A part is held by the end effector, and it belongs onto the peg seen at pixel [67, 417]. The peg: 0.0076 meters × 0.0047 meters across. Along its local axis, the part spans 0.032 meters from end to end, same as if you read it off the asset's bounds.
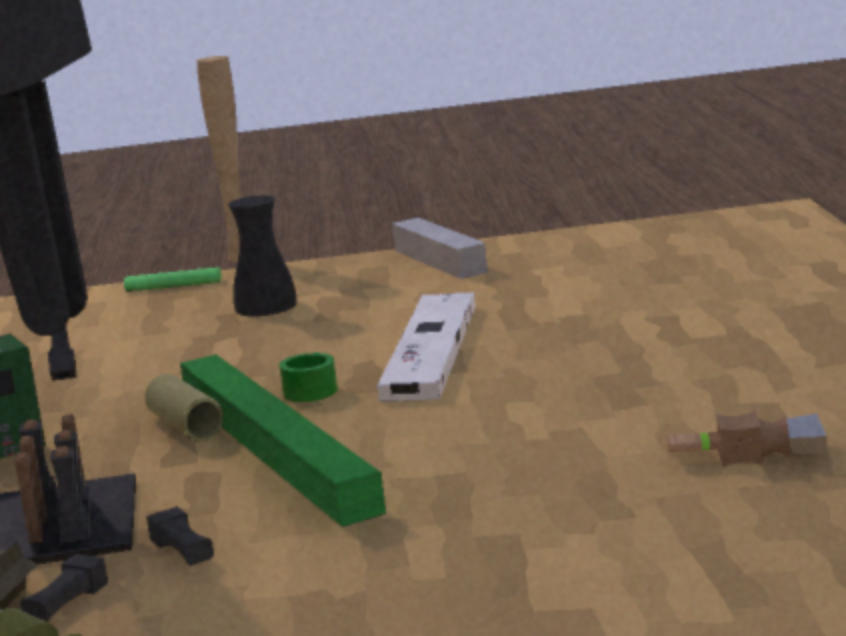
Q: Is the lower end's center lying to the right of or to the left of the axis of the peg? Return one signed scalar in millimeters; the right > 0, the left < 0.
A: 1.3
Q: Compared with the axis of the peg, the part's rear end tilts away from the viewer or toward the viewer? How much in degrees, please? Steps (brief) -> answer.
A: If it were straight, the part would be seen about 73° from end-on
It's seen about 106° from end-on
Its rear end leans 106 - 73 = 33° away from the viewer, so its lower end points toward the viewer
=> 33 degrees away
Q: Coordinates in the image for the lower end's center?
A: (63, 375)
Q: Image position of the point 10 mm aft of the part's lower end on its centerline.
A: (61, 350)
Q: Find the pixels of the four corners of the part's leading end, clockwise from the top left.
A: (49, 372), (75, 369), (77, 378), (51, 381)
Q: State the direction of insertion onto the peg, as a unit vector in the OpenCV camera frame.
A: [0.12, 0.96, 0.25]
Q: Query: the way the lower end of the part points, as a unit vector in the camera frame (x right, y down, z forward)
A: [0.15, 0.93, -0.32]
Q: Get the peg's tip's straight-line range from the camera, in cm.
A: 64.1 cm
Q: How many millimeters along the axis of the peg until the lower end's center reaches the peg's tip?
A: 13.0 mm
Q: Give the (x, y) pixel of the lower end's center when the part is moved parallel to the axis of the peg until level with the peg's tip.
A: (68, 406)
